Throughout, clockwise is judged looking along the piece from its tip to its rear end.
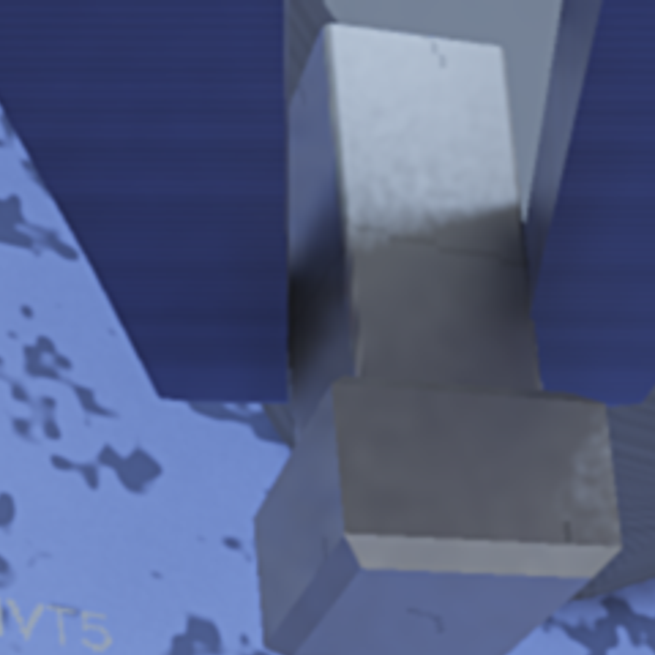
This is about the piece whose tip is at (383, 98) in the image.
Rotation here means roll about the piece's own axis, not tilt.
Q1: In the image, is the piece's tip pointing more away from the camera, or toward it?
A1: away
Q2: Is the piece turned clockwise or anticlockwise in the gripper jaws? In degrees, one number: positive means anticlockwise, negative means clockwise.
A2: 17
